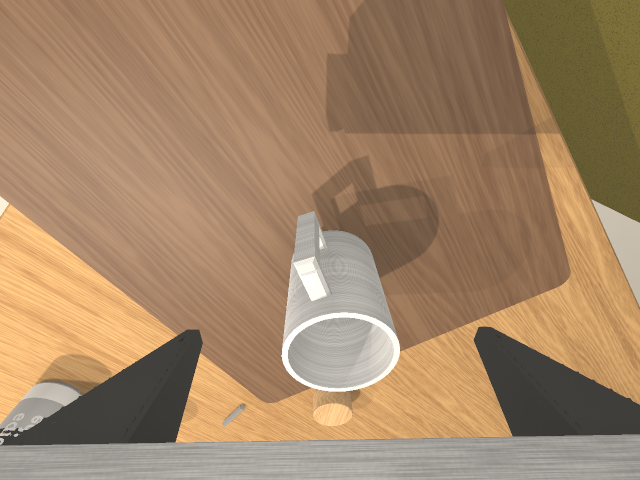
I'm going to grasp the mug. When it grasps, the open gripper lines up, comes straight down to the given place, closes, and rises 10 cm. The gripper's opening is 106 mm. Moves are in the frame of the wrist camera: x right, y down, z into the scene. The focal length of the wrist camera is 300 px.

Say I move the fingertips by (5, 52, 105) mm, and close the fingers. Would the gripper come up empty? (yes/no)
yes

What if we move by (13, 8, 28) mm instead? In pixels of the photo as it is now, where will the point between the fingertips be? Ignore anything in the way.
(362, 333)

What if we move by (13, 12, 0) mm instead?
(374, 365)
